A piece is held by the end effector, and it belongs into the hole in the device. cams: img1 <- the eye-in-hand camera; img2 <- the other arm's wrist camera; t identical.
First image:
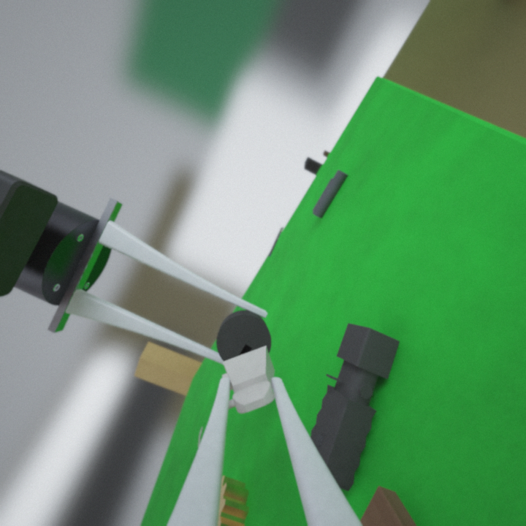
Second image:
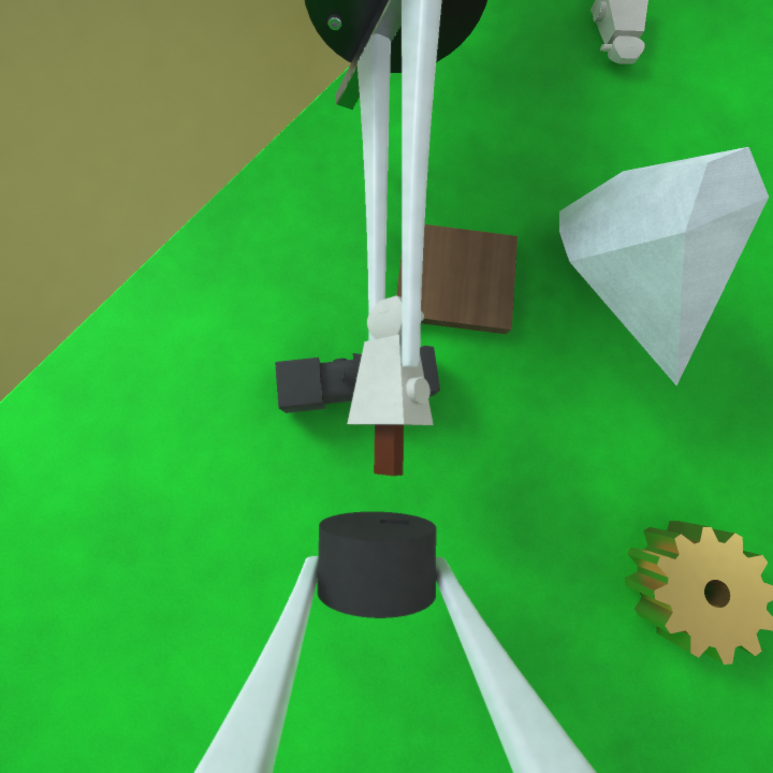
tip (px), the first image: x=247, y=356
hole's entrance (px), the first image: x=245, y=352
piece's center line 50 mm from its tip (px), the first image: x=253, y=398
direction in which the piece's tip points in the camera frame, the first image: [-0.07, 0.01, 1.00]
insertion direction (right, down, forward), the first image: [-0.04, 0.02, 1.00]
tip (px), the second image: x=388, y=474
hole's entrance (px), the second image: x=394, y=521
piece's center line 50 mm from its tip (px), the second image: x=390, y=315
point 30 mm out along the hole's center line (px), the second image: x=395, y=421
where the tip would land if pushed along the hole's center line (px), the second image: x=387, y=521
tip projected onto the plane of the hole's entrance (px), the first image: x=246, y=349
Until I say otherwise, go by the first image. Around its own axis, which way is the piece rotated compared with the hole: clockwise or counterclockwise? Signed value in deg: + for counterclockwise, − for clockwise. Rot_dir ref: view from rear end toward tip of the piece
-40
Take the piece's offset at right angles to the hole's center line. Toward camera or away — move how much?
1.7 mm away from the camera.
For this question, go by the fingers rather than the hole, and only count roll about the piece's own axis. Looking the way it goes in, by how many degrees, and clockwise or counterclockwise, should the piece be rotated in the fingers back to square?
It should be rotated 20° clockwise back to square.
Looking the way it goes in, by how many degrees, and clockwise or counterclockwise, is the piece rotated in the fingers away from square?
It's rotated 20° counterclockwise away from square.
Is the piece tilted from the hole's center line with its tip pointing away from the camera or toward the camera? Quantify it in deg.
toward, 1°
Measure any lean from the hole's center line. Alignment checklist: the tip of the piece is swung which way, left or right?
left
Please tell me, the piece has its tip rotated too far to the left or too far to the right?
Too far to the left.
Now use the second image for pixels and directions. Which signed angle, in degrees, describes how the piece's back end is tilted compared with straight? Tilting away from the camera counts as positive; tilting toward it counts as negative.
+2°
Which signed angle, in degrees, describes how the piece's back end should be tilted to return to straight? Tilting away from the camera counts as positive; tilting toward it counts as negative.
-2°
